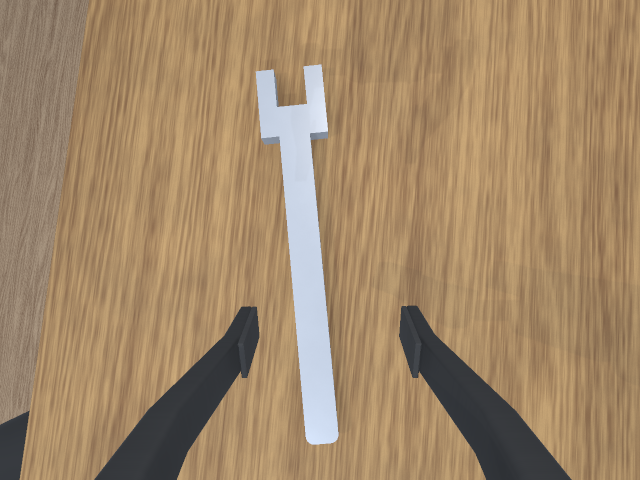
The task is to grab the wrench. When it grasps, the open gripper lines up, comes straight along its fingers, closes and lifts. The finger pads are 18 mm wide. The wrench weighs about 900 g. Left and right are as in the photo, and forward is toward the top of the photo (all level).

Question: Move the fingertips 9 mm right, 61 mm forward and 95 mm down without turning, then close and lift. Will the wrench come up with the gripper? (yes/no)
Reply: no
